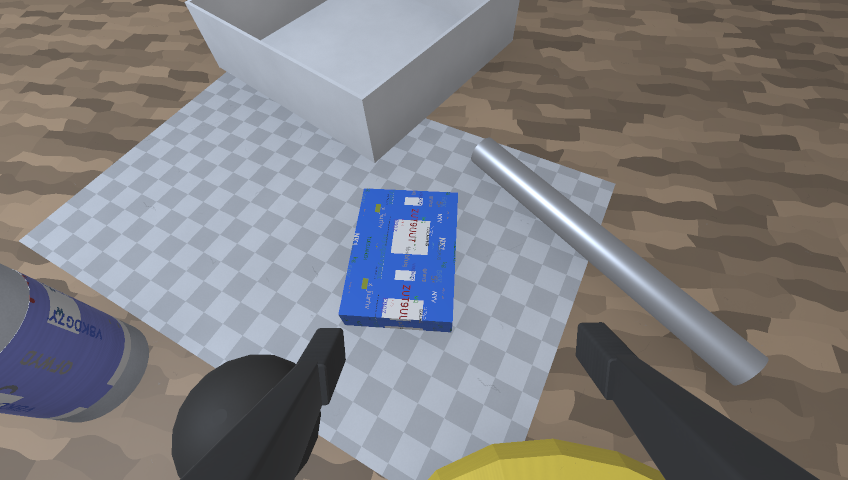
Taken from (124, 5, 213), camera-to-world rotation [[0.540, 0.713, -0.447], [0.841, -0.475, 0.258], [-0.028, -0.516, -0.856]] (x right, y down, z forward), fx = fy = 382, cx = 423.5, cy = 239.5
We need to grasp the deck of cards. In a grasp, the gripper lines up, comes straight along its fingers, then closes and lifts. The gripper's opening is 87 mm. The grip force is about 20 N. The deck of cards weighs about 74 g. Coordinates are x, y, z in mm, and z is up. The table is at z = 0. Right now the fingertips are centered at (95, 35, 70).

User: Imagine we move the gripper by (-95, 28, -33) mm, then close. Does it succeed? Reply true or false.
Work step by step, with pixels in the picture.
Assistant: Open fingertips: (326, 198) and (476, 194)
Their height above the table: 36 mm
Way in: clear.
Between the pads: nothing. They close 21 mm short of it.
Answer: false
